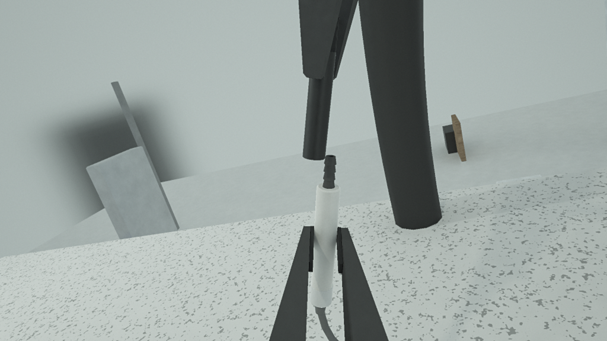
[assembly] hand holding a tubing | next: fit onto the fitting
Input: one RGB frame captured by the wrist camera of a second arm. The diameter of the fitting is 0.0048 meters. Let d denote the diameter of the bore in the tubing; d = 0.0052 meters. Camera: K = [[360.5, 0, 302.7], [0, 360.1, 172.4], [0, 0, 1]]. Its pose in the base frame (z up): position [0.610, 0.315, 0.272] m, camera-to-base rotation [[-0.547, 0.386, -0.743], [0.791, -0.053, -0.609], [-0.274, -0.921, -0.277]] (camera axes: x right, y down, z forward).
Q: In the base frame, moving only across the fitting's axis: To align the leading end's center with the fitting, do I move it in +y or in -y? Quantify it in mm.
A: 3 mm +y

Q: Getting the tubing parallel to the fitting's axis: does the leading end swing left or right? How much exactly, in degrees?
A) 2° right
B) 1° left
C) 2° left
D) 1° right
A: A

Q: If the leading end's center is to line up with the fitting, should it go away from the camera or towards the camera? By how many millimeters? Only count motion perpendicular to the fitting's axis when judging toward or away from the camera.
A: 5 mm away

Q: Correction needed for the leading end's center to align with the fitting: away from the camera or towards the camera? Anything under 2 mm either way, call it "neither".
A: Away

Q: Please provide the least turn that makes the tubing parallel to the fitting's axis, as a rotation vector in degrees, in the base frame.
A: [0, 5, -2]

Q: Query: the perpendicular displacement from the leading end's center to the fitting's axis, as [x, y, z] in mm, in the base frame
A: [-7.1, 2.7, -1.8]

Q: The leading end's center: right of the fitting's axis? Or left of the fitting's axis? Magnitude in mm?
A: 6 mm left

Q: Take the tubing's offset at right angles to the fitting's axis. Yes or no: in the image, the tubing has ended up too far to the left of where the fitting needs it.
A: Yes

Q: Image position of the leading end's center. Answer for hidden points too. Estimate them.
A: (313,157)

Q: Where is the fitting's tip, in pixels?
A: (330,156)

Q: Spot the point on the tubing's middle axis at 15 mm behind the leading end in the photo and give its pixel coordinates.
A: (317,116)

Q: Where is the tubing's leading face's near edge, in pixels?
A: (313,160)

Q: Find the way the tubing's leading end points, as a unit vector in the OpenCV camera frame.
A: [-0.08, 0.96, 0.27]

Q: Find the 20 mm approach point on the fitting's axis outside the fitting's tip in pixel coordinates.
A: (334,102)

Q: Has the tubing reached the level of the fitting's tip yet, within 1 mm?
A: Yes

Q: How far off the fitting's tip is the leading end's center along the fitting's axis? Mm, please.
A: 0 mm

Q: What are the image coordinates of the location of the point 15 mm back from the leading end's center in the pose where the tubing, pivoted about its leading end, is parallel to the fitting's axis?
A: (315,117)

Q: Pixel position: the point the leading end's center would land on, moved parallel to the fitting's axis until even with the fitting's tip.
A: (313,159)
